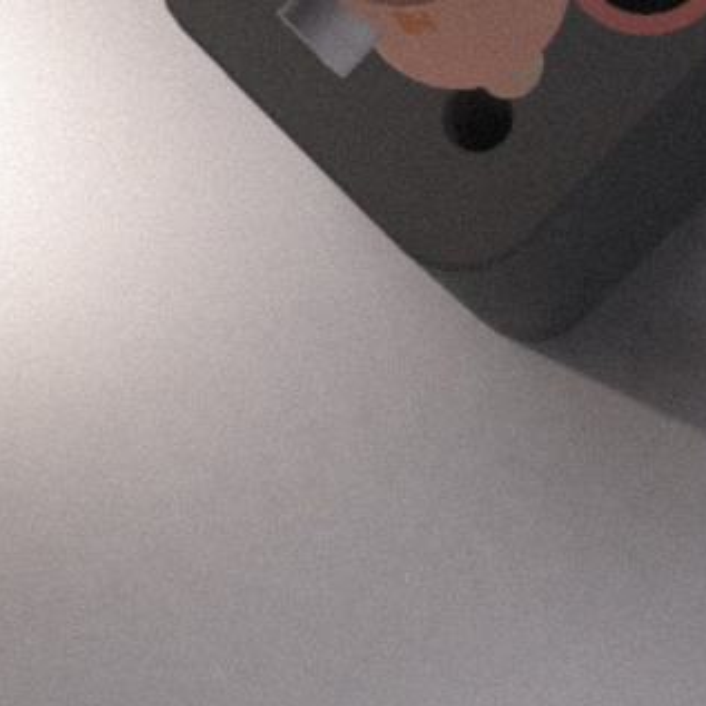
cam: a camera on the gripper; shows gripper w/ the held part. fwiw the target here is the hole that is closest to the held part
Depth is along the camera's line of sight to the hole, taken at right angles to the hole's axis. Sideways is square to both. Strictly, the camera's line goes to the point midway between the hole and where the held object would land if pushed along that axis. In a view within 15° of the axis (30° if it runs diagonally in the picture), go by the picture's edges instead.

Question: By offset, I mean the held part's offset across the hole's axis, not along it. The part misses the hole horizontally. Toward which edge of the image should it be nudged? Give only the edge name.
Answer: left

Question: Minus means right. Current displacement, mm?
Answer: -5 mm

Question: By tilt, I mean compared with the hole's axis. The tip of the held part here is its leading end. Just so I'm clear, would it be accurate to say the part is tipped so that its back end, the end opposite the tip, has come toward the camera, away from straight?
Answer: Yes

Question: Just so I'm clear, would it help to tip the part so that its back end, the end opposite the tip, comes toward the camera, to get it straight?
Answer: No
